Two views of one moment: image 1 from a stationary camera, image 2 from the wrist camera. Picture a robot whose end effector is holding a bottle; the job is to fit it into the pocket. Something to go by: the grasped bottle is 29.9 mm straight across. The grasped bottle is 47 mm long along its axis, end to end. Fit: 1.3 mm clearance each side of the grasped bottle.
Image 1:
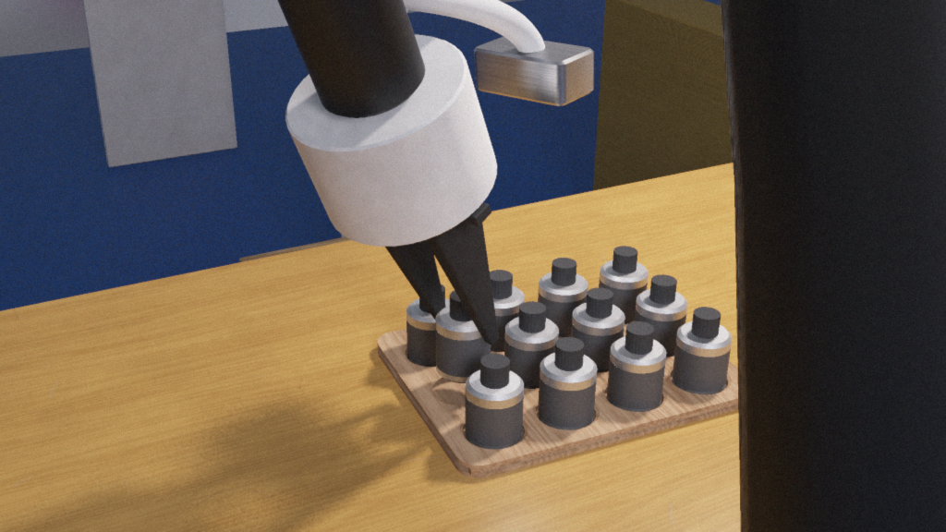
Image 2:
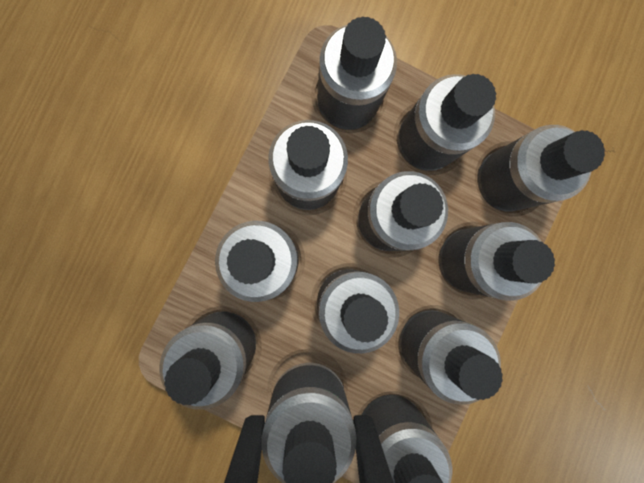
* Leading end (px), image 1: (463, 370)
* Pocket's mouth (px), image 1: (461, 387)
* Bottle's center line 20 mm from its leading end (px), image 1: (463, 339)
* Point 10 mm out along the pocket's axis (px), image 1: (461, 372)
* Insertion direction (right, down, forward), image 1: [-0.01, 0.90, 0.45]
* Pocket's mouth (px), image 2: (307, 389)
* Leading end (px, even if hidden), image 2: (308, 397)
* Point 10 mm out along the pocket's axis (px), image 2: (307, 399)
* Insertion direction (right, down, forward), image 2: [-0.04, 0.04, 1.00]
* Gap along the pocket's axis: 11 mm
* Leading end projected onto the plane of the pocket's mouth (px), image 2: (308, 387)
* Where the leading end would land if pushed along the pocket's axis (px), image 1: (463, 387)

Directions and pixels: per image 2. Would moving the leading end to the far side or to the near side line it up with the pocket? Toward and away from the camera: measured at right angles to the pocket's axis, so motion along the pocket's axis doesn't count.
Far side

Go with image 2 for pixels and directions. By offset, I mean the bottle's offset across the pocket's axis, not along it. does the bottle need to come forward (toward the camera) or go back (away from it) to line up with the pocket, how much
back, 1 mm
